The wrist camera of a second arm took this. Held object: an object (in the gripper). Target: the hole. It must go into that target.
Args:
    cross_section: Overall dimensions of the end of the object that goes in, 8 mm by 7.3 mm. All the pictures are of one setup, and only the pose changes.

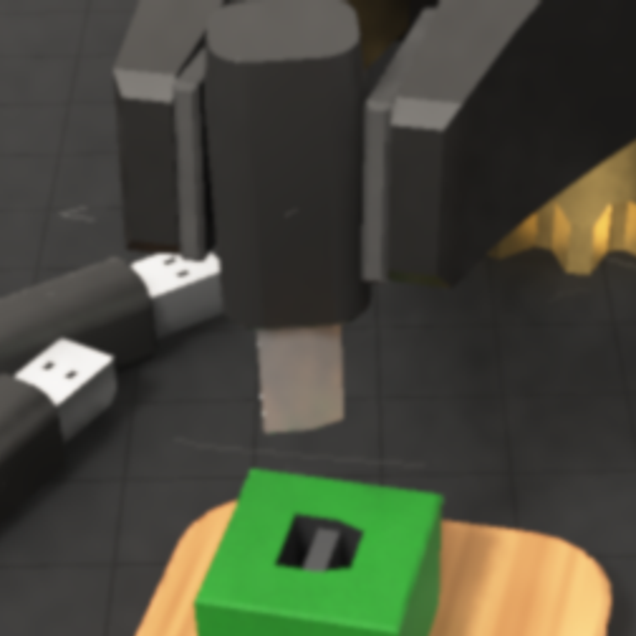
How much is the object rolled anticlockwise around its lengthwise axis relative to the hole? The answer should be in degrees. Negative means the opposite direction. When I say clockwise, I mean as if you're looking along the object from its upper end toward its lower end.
18

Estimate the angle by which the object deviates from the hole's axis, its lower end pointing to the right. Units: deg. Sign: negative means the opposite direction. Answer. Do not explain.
0

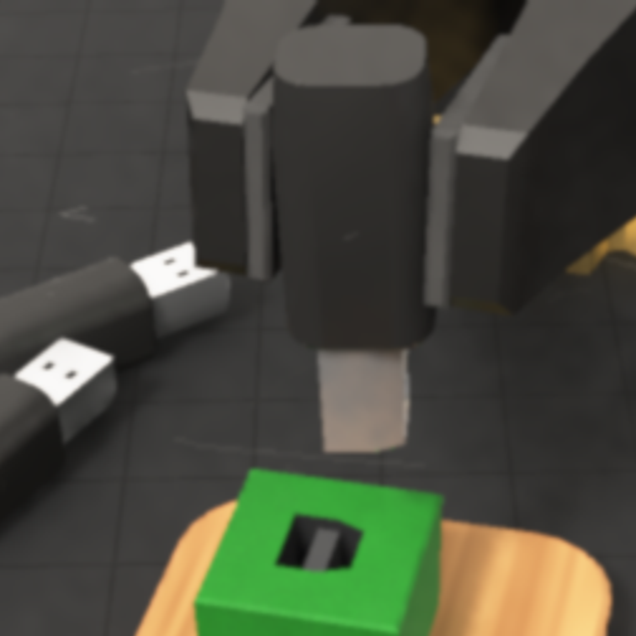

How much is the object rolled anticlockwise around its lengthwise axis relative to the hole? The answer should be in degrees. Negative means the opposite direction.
9

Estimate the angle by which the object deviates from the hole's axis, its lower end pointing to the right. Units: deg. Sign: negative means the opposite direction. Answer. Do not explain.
2

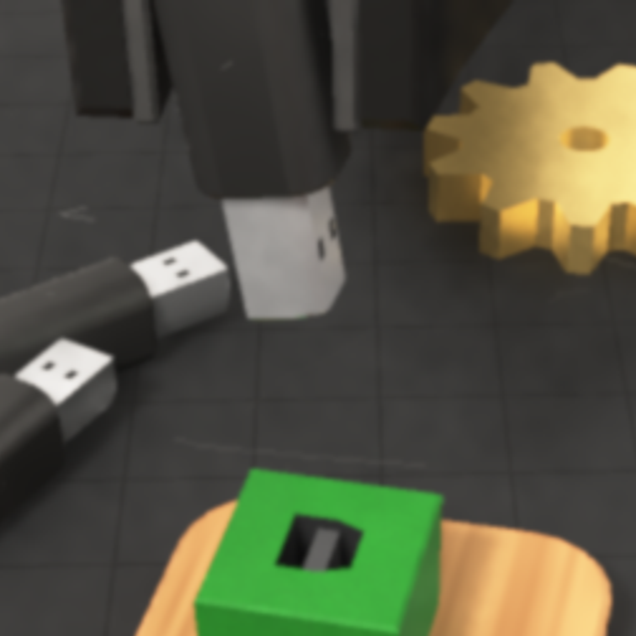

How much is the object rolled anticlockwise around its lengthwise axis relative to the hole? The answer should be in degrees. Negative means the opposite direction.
-2

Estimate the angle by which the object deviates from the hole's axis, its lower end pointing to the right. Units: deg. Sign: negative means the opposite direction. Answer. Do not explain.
8

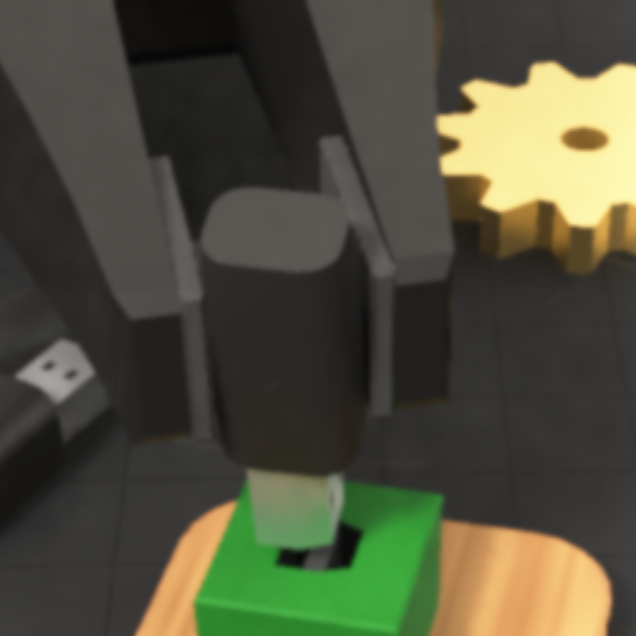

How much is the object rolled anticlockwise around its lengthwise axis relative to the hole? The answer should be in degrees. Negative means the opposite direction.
2

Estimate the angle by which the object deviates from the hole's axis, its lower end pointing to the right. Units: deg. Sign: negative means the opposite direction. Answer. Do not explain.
2

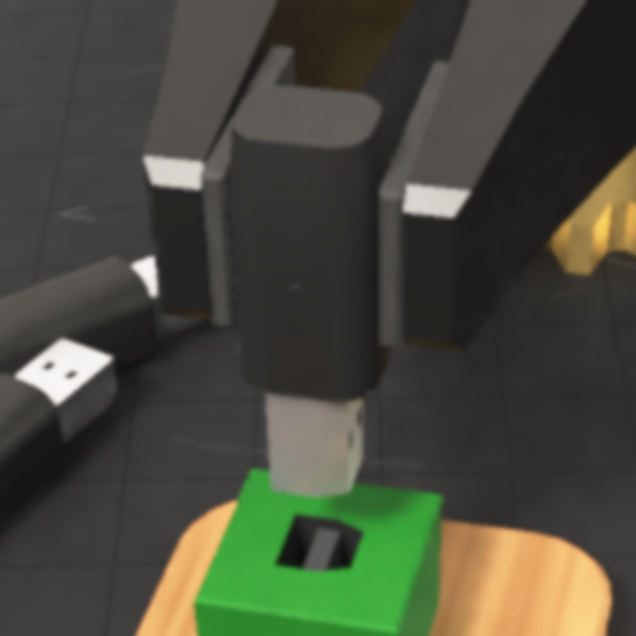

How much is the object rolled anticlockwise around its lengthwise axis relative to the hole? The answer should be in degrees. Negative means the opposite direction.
0

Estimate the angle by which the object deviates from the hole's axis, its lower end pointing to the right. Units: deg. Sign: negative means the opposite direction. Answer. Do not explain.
0

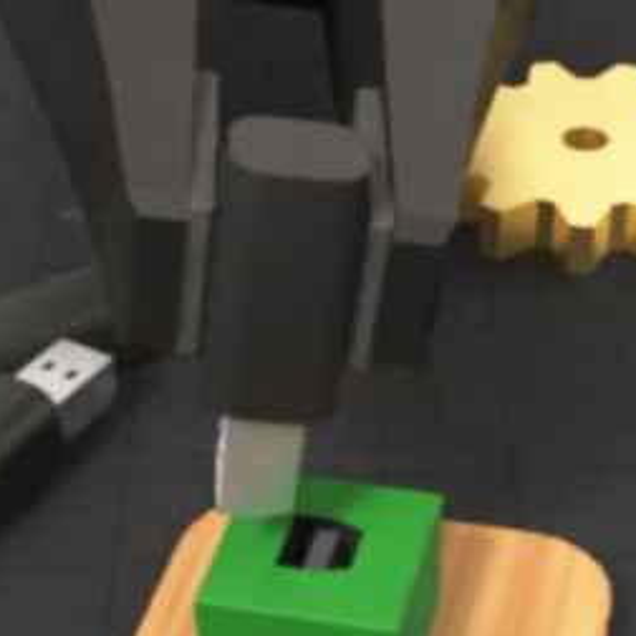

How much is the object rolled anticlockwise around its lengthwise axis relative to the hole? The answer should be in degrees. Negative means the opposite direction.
16

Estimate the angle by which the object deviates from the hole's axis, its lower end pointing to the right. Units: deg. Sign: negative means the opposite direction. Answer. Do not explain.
-9
